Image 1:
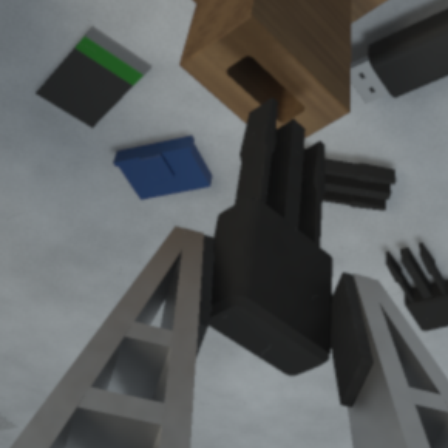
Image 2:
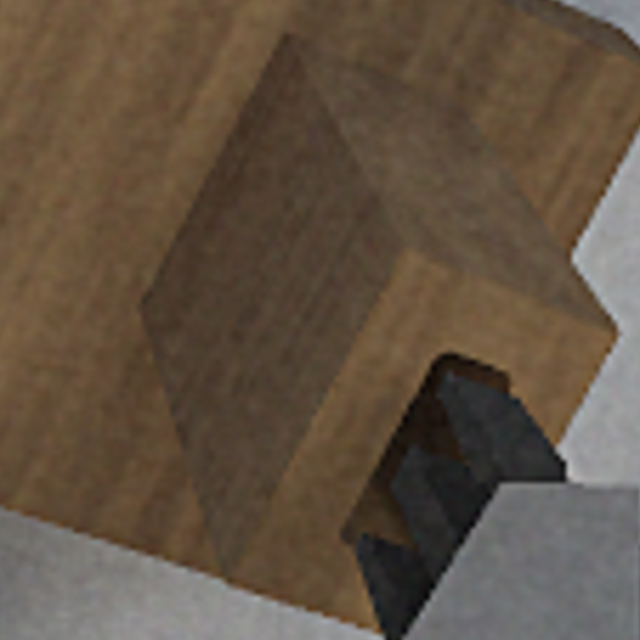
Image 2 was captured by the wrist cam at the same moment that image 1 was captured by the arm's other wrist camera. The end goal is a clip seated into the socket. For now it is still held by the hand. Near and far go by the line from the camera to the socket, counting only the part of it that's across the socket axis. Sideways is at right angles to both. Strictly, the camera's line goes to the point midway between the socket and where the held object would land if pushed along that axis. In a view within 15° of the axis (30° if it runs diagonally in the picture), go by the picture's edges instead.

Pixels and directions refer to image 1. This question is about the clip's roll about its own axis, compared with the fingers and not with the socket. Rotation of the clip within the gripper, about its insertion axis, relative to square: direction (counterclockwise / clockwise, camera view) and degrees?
clockwise, 29°
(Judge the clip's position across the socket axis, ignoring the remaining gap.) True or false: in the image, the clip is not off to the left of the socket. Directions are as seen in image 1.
True
